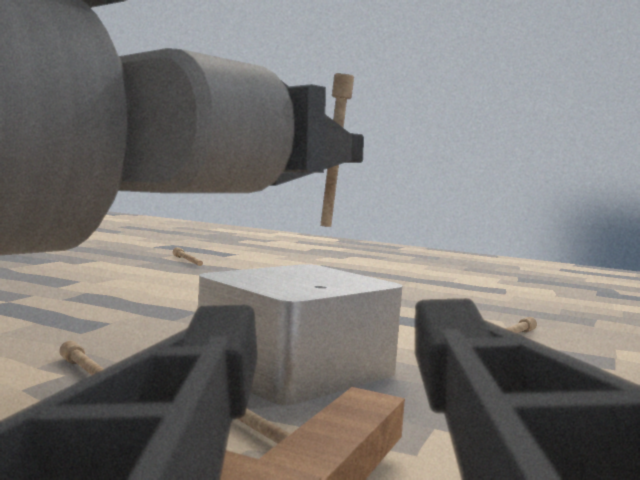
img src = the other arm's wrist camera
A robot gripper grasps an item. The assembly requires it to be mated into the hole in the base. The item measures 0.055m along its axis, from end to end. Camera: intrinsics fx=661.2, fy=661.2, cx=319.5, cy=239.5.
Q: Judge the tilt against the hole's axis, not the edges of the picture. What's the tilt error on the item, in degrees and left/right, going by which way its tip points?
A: 3° left

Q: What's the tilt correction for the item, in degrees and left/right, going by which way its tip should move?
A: 3° right

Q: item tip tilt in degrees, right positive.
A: -3
